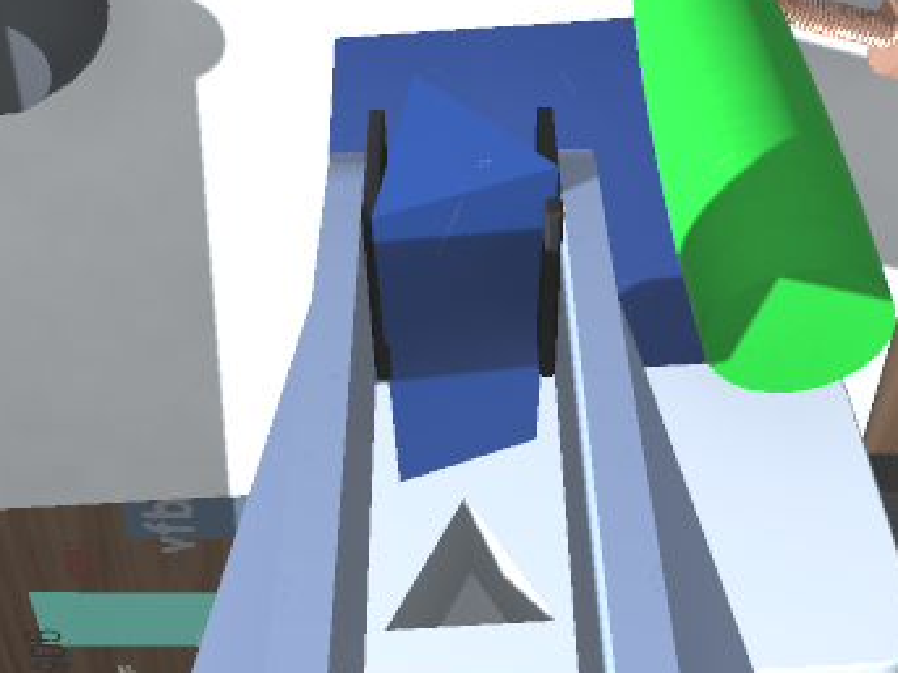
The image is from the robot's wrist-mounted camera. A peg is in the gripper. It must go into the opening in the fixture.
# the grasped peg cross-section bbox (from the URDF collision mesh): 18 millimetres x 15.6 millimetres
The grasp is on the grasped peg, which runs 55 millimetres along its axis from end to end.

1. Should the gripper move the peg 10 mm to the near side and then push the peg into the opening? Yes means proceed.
No. Swing the peg's back end 9 degrees to the far side, pivoting on its tip. Turn it 16 degrees clockwise, as seen from its back end. Then make that move, and push it straight in.
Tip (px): (455,425)
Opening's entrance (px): (468,580)
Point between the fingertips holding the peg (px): (462,191)
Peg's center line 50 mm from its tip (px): (448,185)
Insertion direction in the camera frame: [0.06, 0.72, 0.69]
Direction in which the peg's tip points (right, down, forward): [0.01, 0.61, 0.79]
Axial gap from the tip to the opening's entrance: 21 mm
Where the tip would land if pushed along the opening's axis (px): (463,516)
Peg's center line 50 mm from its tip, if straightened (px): (426,128)
